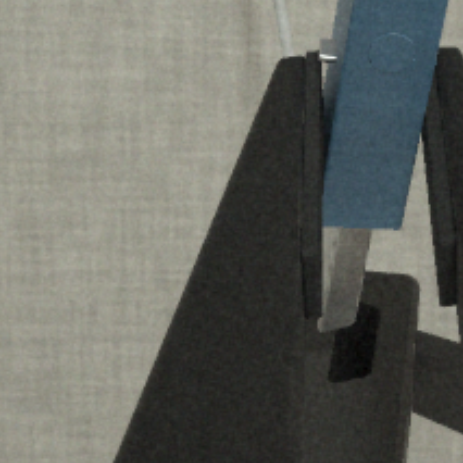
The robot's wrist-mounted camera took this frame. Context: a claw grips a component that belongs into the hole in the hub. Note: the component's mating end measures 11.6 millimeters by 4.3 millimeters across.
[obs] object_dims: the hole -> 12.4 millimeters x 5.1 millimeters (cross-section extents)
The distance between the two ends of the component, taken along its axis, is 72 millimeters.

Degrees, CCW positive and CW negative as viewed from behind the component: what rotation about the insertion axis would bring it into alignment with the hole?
-9°

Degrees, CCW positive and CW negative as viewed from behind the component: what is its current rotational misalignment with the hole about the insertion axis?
9°

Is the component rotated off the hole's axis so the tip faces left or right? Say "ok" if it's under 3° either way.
Left

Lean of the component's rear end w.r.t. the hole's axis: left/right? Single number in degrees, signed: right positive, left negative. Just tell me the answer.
6

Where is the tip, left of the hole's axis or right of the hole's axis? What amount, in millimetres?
Left, 2.5 mm

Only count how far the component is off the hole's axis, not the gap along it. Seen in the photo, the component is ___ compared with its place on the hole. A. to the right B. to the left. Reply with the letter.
B

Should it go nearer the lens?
No

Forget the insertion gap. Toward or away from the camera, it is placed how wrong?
Too much toward the camera

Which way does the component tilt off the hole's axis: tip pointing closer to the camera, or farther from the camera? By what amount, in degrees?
Farther, 1°
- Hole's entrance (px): (355, 337)
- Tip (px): (336, 292)
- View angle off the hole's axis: 40°
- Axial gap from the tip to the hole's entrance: 10.6 mm
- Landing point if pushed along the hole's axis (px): (334, 356)
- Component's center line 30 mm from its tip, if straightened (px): (342, 88)
